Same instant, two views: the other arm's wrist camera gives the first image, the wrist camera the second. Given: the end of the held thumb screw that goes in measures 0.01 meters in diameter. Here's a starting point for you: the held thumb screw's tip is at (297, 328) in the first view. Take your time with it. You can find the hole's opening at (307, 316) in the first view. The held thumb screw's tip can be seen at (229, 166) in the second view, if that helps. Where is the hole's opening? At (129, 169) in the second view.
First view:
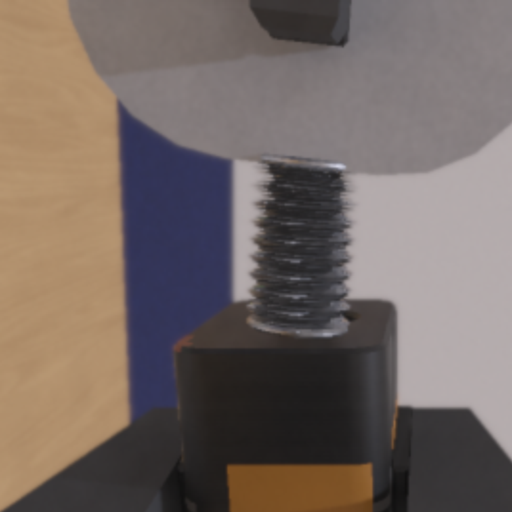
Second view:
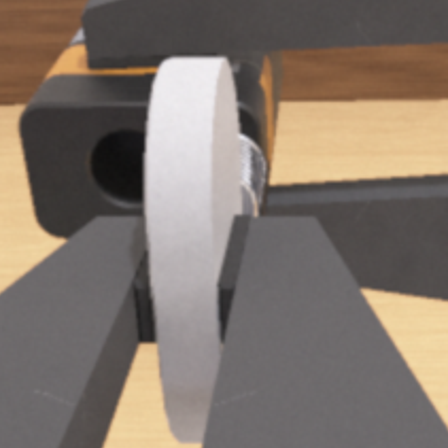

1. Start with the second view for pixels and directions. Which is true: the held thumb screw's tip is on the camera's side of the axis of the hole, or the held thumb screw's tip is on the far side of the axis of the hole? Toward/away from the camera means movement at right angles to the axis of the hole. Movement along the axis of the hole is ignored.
camera's side
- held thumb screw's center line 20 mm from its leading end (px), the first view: (311, 108)
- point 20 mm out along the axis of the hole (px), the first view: (299, 126)
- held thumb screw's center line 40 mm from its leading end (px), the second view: (191, 299)
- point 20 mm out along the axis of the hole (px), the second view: (100, 241)
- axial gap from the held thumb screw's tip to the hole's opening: 1.2 mm
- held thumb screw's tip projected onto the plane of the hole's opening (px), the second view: (230, 163)
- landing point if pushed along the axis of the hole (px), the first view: (298, 340)

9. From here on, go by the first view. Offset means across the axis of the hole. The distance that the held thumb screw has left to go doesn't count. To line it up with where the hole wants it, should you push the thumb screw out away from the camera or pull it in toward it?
Push out

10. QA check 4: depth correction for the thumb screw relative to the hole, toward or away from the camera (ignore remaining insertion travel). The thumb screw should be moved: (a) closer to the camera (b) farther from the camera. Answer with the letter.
b
